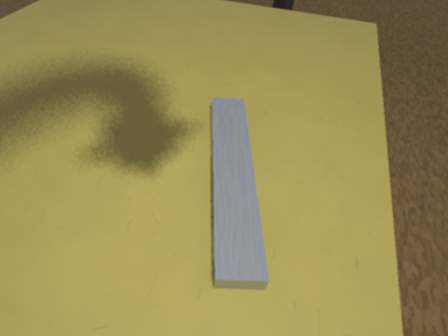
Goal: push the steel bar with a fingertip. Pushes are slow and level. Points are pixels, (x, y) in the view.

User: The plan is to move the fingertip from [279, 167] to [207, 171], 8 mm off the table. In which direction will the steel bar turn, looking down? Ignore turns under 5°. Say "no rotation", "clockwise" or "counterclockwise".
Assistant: counterclockwise
